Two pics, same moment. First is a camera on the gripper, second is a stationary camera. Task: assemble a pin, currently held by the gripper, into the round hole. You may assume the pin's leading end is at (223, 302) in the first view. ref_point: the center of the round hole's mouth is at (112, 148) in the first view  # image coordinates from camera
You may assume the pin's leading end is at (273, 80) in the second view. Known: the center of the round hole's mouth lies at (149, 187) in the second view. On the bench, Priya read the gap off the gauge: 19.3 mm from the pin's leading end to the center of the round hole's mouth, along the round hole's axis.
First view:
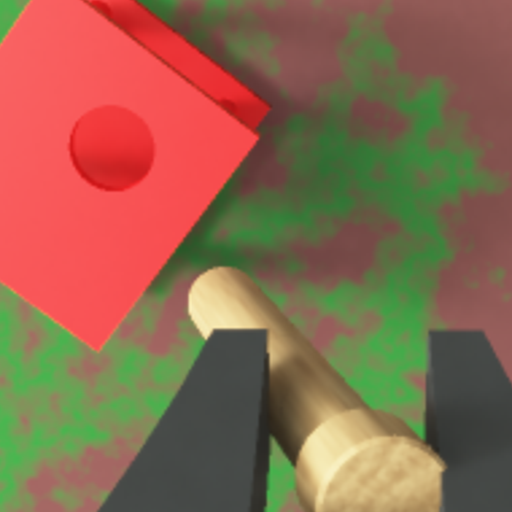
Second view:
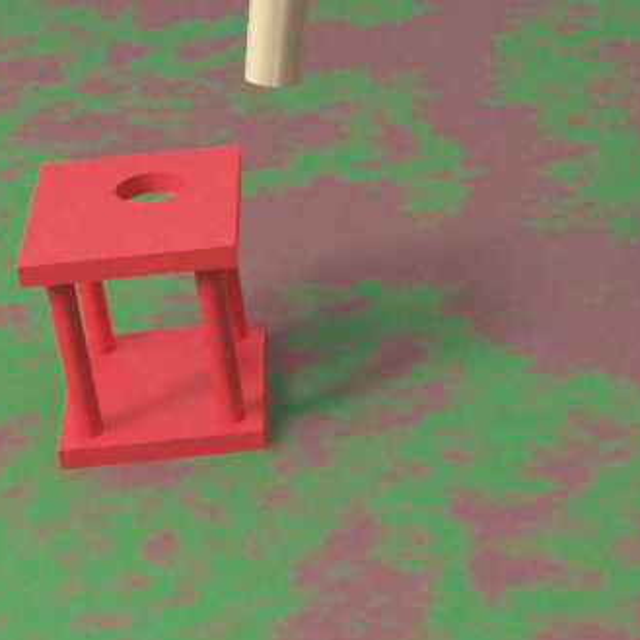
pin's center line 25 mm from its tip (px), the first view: (259, 346)
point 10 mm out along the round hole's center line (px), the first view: (102, 158)
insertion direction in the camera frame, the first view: [-0.01, -0.32, 0.95]
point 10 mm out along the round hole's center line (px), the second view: (140, 135)
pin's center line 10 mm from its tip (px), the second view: (278, 21)
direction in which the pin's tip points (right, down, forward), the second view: [-0.10, 0.91, 0.41]
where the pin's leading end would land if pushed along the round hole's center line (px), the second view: (287, 182)
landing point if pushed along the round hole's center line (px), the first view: (233, 272)

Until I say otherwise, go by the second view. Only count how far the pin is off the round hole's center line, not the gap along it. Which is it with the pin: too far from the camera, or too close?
Too close to the camera, 6.1 mm.

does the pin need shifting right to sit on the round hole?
no

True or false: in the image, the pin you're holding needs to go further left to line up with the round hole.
True

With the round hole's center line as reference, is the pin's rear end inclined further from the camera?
yes

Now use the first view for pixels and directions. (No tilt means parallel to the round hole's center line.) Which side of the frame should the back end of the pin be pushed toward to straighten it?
Left
